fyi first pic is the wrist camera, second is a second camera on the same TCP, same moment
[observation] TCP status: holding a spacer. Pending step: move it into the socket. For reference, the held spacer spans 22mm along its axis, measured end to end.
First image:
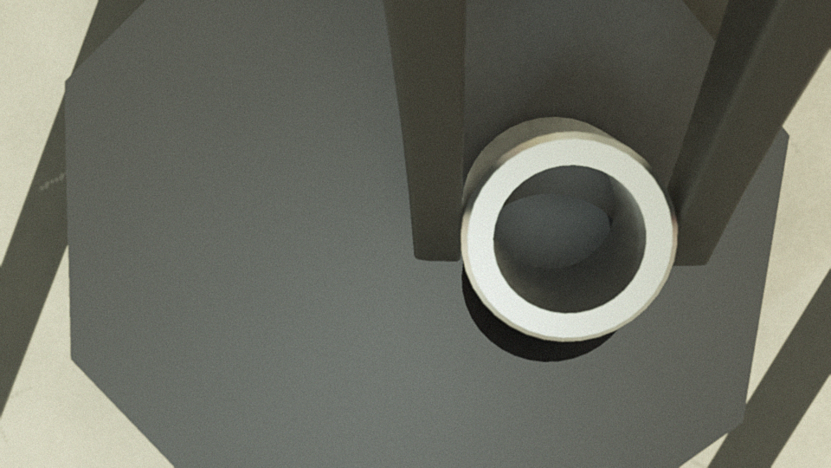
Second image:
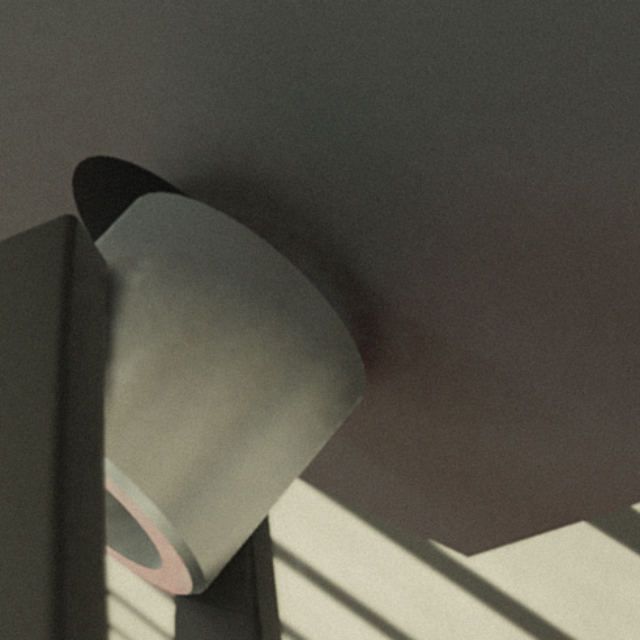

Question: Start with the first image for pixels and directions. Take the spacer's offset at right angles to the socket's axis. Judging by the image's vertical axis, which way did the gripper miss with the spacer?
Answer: Up

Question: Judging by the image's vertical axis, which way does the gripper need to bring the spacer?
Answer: Down

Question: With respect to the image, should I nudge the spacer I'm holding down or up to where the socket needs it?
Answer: down
